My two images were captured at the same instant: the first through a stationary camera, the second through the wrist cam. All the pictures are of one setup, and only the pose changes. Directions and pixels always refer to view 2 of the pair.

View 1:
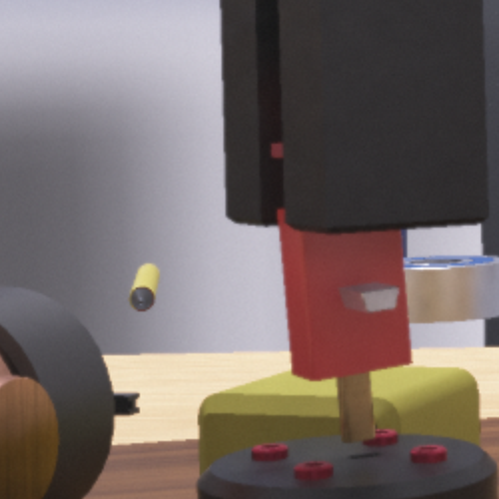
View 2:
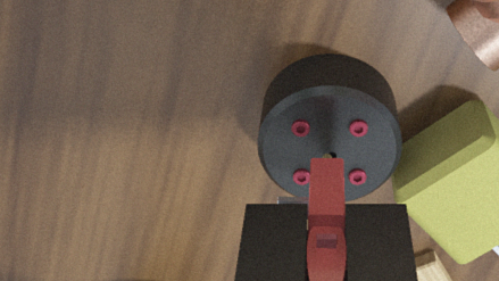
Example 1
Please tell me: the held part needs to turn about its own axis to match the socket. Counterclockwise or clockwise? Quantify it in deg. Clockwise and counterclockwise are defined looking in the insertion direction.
Counterclockwise, 1 degree
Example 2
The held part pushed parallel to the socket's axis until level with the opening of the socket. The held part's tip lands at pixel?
(326, 154)
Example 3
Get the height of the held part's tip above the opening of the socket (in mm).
2.3 mm

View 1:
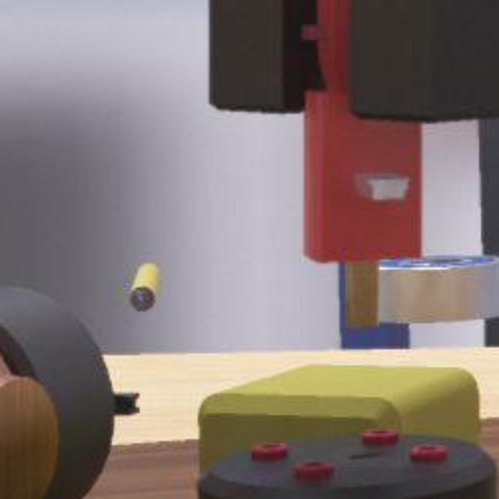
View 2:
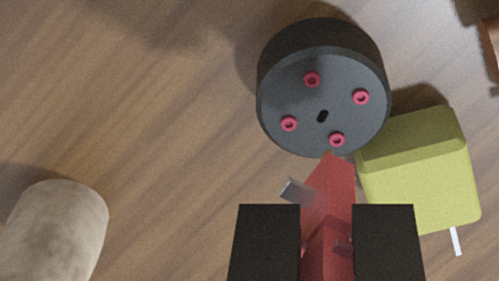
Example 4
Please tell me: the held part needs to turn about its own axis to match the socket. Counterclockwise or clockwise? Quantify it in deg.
Counterclockwise, 7 degrees
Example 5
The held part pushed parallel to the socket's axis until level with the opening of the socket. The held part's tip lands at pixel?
(322, 116)
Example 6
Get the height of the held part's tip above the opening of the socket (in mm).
15.6 mm

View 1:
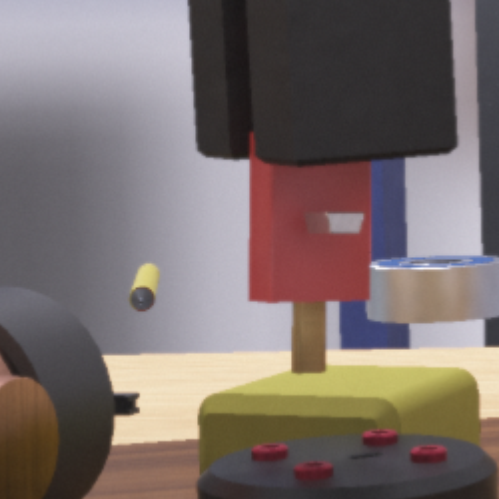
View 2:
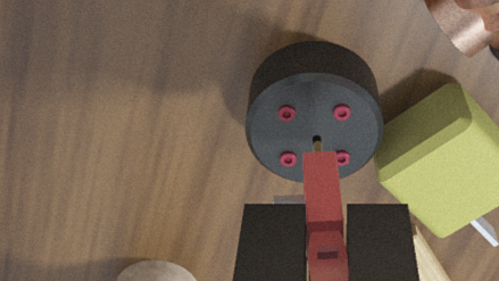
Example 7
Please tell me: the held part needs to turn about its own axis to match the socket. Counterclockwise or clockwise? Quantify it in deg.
0 degrees
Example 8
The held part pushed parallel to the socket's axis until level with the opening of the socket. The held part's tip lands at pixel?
(316, 120)
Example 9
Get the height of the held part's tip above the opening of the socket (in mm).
10.7 mm
